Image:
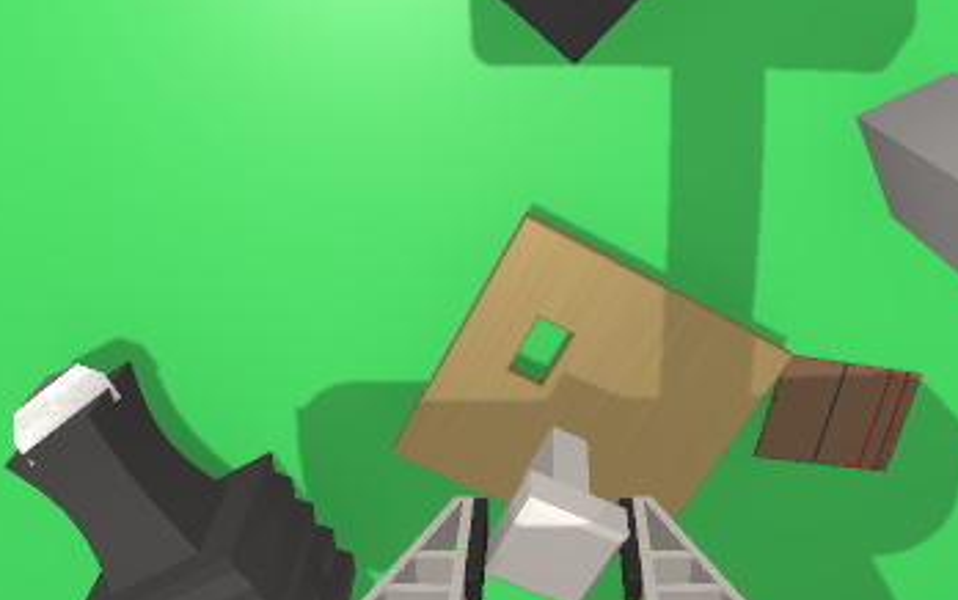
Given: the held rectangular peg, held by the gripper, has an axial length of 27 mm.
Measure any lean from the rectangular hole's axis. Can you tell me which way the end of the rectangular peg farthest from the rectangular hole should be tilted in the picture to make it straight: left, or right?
Right
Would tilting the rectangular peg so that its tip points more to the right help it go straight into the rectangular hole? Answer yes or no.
no
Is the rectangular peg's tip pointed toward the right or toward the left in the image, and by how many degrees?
Toward the right, 3°
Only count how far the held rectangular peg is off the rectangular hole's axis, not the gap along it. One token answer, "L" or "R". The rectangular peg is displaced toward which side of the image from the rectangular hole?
R
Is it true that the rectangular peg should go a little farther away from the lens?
No
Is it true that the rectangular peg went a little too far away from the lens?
Yes
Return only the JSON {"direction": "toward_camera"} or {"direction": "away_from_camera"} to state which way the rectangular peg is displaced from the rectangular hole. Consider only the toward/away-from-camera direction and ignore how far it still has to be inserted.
{"direction": "away_from_camera"}
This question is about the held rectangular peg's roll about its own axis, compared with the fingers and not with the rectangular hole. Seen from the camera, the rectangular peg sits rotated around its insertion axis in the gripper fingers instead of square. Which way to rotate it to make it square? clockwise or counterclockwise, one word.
counterclockwise
